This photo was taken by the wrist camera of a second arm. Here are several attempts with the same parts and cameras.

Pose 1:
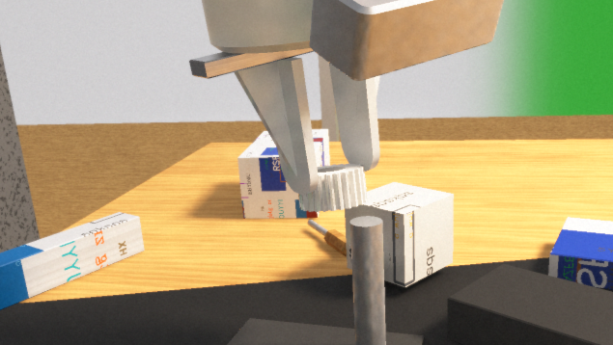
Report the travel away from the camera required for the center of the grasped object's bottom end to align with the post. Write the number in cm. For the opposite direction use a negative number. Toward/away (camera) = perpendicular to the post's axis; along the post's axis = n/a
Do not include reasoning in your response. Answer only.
-1.79
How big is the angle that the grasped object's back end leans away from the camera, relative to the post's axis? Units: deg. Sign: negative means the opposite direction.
+6.2

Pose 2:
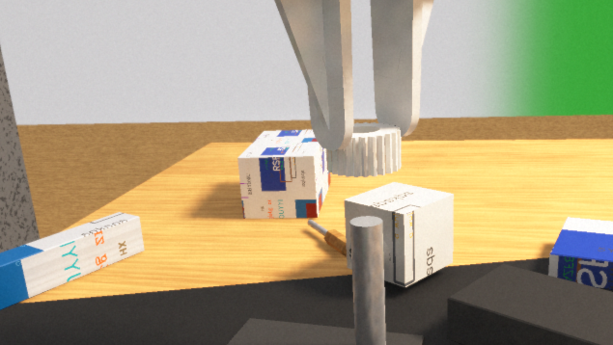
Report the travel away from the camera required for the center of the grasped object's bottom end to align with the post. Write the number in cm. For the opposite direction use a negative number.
+0.01
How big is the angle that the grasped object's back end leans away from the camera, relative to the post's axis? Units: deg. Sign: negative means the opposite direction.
-0.1

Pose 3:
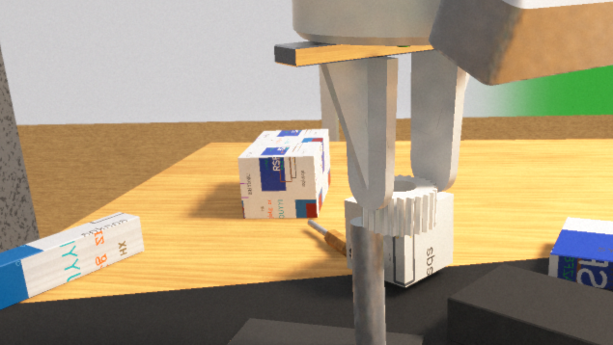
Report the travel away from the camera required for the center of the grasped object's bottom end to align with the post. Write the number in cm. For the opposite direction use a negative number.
+0.67
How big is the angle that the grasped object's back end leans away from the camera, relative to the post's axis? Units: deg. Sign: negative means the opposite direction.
-2.5

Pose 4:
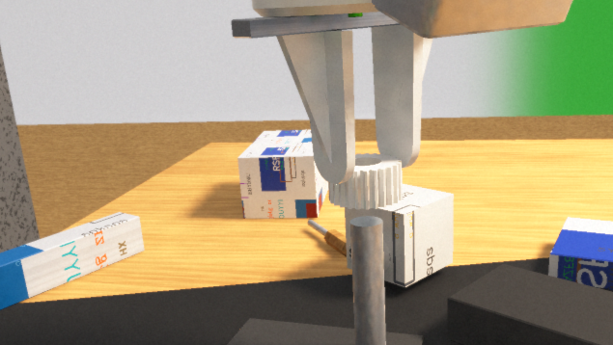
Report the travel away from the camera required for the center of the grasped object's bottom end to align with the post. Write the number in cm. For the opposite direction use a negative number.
0.00
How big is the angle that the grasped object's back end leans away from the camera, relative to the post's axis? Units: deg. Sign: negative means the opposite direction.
0.0

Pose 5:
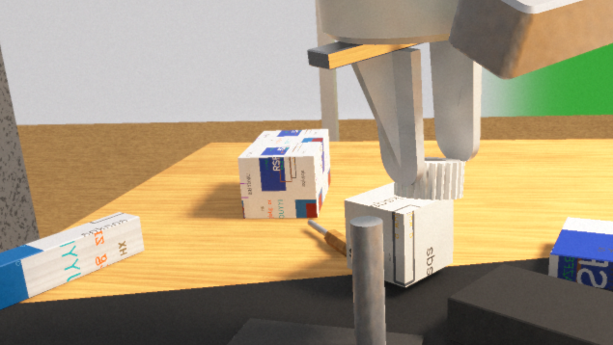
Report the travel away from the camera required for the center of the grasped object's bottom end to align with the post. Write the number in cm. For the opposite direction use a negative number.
-2.05
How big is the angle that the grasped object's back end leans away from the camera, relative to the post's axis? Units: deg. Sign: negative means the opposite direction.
+8.5

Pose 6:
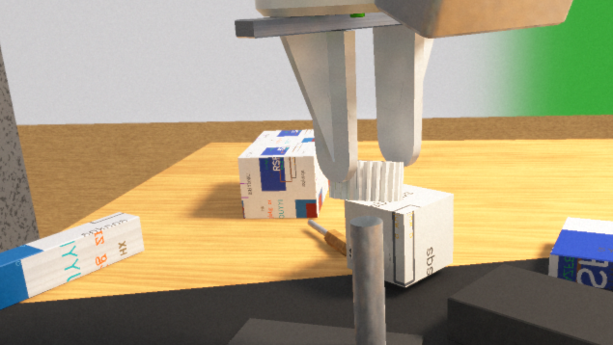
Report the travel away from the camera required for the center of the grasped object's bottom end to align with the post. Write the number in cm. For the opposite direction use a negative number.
-0.01
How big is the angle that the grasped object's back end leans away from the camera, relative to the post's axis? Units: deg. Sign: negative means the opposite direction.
+13.0

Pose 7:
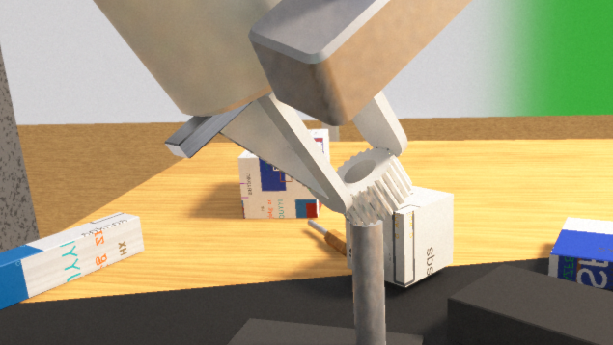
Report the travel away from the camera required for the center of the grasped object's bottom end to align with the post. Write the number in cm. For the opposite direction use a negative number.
+0.63
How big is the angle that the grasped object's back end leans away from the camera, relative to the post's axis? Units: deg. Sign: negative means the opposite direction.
-17.2

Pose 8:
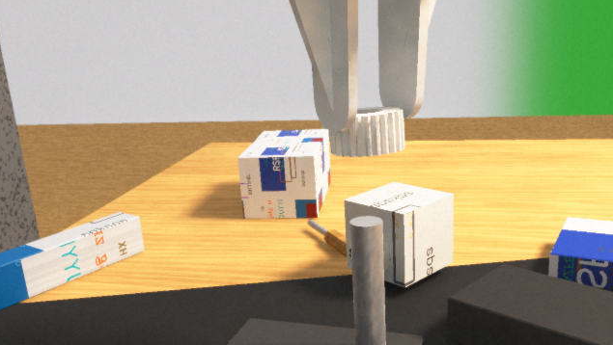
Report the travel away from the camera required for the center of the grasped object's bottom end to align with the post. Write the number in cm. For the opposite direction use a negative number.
-0.26
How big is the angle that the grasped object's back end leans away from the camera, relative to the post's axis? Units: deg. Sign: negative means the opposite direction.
+2.8
